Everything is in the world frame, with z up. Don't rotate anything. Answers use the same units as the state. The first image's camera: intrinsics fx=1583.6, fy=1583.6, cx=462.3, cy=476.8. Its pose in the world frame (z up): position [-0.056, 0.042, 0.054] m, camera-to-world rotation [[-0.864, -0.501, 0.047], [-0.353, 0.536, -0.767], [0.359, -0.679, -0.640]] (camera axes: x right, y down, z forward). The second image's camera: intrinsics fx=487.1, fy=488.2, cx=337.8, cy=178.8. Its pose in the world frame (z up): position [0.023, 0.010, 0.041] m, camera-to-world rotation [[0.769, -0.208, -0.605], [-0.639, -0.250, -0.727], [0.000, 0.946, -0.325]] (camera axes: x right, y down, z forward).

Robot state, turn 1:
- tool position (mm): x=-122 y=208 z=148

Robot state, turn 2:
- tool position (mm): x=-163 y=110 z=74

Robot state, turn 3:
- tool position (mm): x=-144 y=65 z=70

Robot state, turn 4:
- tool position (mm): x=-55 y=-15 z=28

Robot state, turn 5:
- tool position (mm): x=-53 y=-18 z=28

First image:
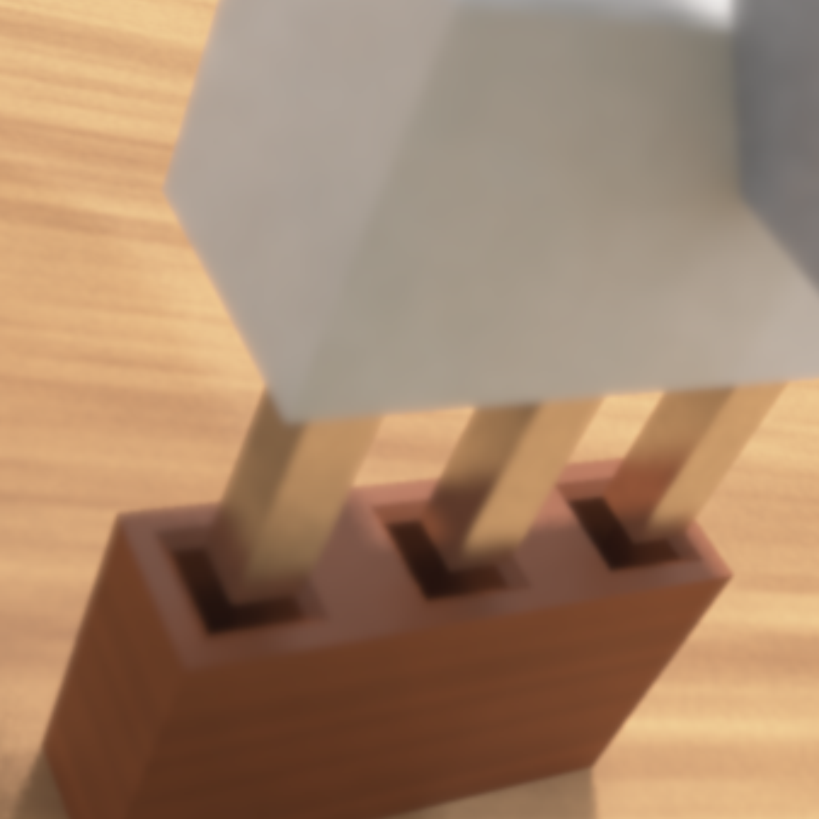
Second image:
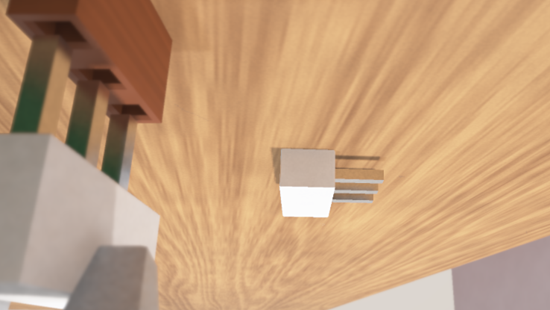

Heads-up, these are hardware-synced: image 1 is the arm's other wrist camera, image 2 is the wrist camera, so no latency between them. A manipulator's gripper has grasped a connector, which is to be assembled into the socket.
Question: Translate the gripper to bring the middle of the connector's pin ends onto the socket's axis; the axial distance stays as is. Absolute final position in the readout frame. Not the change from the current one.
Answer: x=-53 y=-18 z=28

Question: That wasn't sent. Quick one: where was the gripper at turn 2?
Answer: x=-163 y=110 z=74
